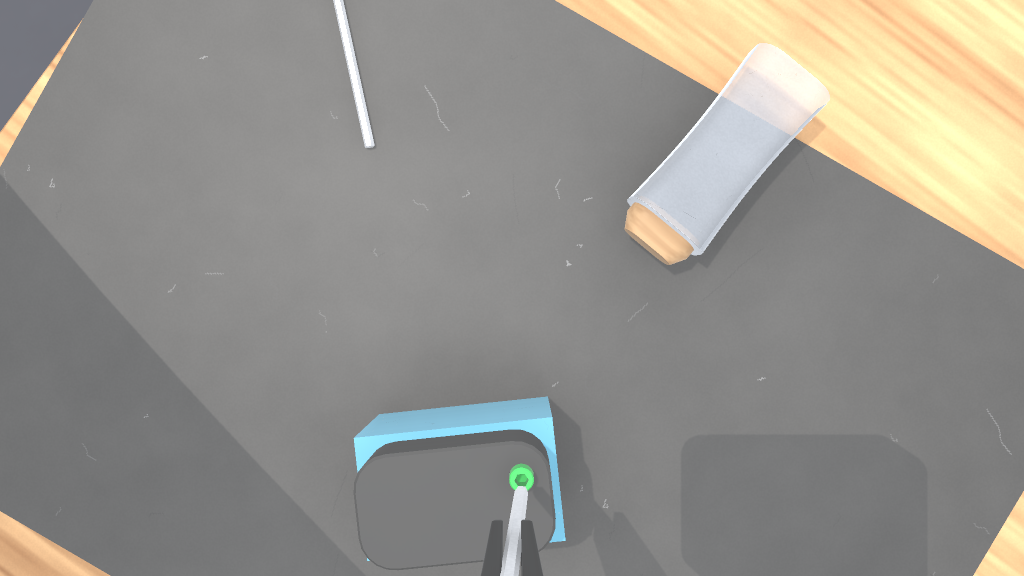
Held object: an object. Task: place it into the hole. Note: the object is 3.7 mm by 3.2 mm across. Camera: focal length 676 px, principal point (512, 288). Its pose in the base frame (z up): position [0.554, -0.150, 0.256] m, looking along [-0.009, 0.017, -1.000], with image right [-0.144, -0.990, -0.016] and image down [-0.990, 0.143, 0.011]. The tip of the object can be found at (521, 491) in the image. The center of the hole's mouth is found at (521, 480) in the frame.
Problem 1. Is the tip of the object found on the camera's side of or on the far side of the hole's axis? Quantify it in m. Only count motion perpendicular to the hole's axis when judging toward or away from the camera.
0.000 m
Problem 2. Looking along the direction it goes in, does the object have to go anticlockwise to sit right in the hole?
Yes
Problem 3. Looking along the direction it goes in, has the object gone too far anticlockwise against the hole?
No
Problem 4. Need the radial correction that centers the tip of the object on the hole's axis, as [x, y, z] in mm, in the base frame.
[-0.2, 0.0, 0.0]
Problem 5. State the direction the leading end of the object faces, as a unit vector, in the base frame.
[0.00, -0.05, -1.00]
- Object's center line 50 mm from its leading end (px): (509, 571)
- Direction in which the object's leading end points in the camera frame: [0.06, -0.02, 1.00]
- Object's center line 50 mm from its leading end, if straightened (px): (520, 569)
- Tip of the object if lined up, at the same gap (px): (521, 492)
